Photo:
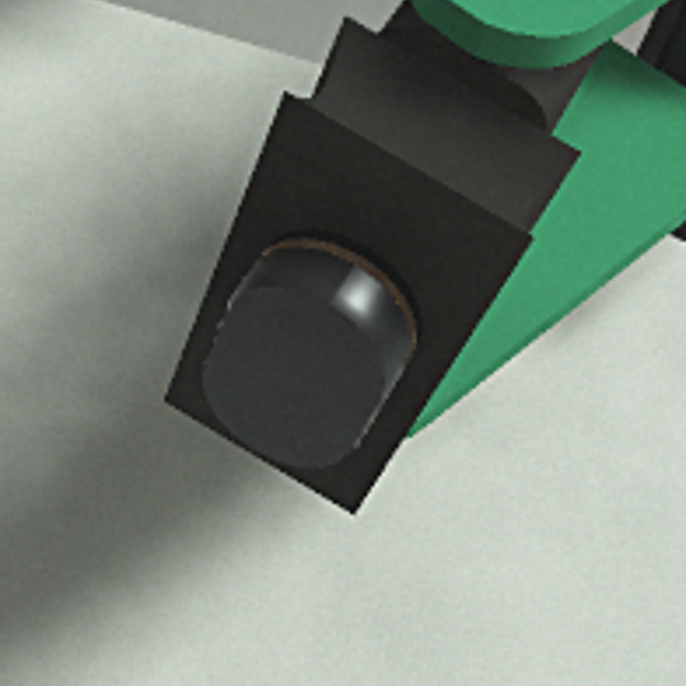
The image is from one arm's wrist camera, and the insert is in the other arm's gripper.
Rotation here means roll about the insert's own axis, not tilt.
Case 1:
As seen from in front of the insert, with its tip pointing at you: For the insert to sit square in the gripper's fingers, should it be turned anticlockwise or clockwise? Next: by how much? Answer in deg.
Anticlockwise, 6 degrees
